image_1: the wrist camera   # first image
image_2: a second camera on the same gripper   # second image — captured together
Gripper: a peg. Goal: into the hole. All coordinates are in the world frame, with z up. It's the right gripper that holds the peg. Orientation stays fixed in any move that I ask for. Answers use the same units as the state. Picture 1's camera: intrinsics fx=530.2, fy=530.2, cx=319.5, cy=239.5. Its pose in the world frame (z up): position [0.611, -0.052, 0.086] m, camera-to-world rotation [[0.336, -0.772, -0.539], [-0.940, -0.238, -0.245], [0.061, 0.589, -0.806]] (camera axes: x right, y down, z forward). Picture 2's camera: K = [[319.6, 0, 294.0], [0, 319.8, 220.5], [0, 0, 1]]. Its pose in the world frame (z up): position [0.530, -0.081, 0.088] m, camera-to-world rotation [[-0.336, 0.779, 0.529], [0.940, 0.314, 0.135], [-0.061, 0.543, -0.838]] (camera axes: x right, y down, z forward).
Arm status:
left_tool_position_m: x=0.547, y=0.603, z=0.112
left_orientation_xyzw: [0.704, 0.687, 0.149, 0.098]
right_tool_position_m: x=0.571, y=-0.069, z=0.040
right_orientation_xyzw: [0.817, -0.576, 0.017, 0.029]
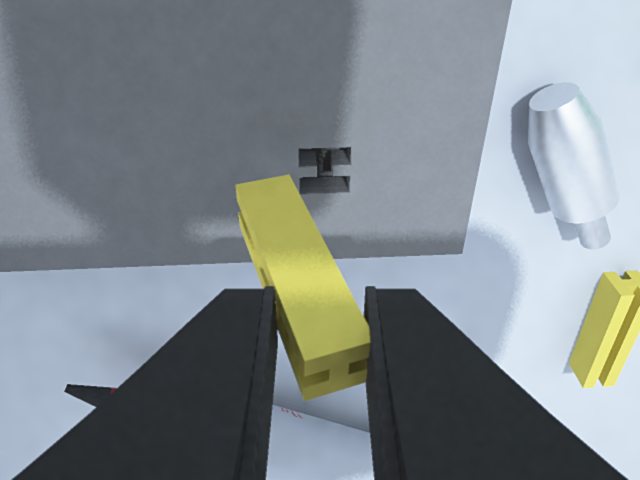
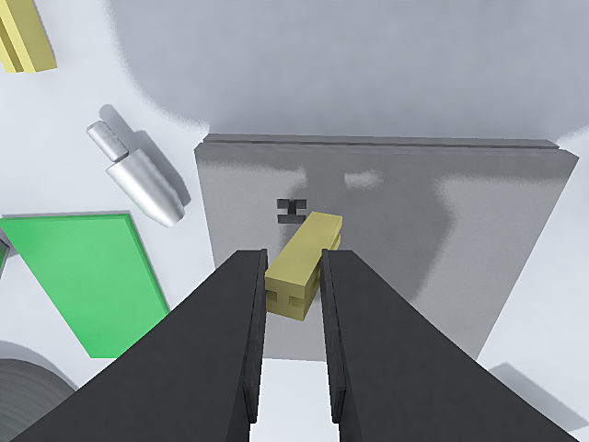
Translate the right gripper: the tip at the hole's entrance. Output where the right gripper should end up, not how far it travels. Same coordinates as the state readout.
x=0.574, y=-0.078, z=0.032
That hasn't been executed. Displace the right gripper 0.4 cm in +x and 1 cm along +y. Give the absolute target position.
x=0.575, y=-0.059, z=0.040
